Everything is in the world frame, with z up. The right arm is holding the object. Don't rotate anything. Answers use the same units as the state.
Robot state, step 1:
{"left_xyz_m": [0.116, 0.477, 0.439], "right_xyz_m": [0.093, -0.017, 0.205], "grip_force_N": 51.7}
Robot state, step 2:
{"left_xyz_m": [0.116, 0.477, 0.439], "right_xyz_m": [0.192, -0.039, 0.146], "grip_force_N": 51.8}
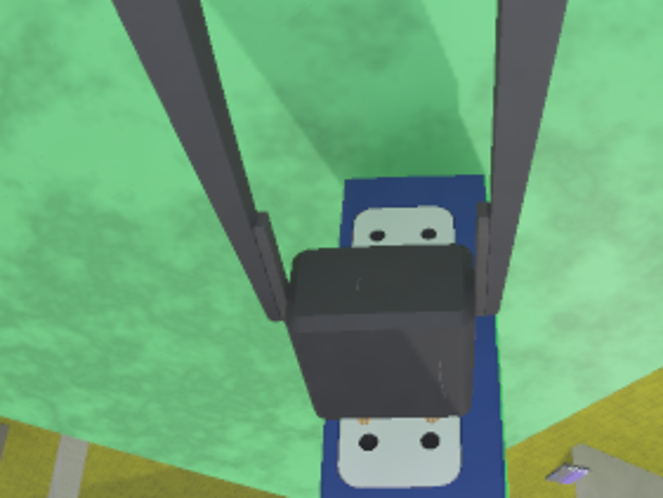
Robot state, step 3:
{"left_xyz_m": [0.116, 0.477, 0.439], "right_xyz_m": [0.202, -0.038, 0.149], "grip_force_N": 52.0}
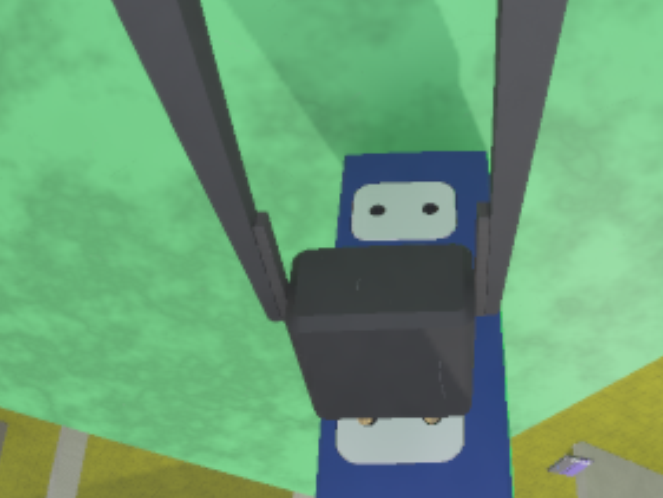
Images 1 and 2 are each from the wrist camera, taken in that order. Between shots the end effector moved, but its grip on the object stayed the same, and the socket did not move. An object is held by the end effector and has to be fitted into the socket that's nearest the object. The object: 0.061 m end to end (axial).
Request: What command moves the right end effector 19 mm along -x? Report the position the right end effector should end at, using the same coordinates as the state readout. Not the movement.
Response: [0.183, -0.038, 0.149]

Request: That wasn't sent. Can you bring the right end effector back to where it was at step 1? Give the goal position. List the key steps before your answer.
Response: Now at [0.202, -0.038, 0.149]
Move by [-0.109, 0.021, 0.056]
x: 0.202 - 0.109 = 0.093
y: -0.038 + 0.021 = -0.017
z: 0.149 + 0.056 = 0.205
Final answer: [0.093, -0.017, 0.205]
